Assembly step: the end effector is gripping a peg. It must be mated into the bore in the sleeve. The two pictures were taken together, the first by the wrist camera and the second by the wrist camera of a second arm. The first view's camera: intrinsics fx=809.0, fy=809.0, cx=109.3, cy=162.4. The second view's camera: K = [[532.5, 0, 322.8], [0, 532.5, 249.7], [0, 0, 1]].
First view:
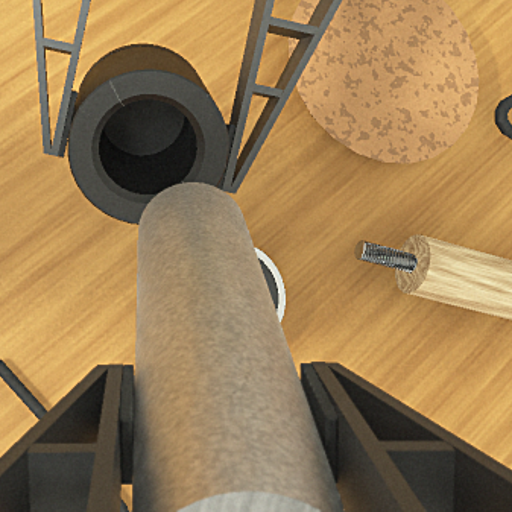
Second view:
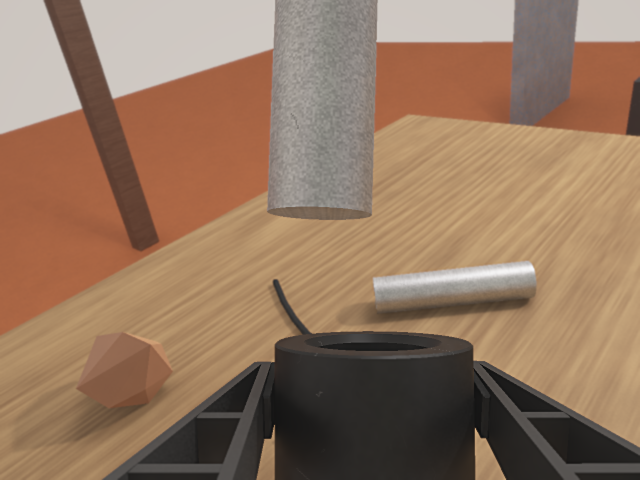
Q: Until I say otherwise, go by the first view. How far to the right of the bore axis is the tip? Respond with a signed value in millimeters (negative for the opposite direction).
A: 5.3
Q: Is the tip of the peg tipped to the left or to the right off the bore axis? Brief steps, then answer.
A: Tip at [192, 233]
50 mm back along its center line: [212, 364]
If it were straight, that would be at [226, 363]
The difference has a component of 13.6 px to the left
At about 7.26 px/mm, that's 13.6 / 7.26 = 1.9 mm
Its rear end leans asin(1.9 / 50) = 2° that way, so its tip points to the right
So: Right
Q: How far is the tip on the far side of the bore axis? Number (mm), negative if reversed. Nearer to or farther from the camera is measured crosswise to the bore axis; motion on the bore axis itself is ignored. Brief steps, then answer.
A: The first view: tip at [192, 233], bore at [148, 149]
The second view: tip at [319, 213], bore at [372, 341]
Let g be the gap along the axis, d the offset away from the first view's camera, and s the offset to the right in the first view
s ≈ 5.3 mm
In the first view it looks 17.8 mm out along the axis: 0.26 g + 0.96 d - 0.05 s = 17.8
In the second view it looks 25.6 mm out along the axis: 0.99 g + 0.11 d - 0.06 s = 25.6
Solving: g = 24.8 mm, d = 12.1 mm
So: 12.1
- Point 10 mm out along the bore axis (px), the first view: [150, 162]
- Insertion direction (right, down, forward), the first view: [0.00, -0.28, 0.96]
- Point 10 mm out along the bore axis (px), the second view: [371, 287]
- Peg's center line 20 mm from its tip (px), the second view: [322, 117]
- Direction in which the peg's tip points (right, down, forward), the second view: [-0.03, 1.00, -0.06]
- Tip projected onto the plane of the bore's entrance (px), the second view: [320, 336]
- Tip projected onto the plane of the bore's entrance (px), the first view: [181, 194]
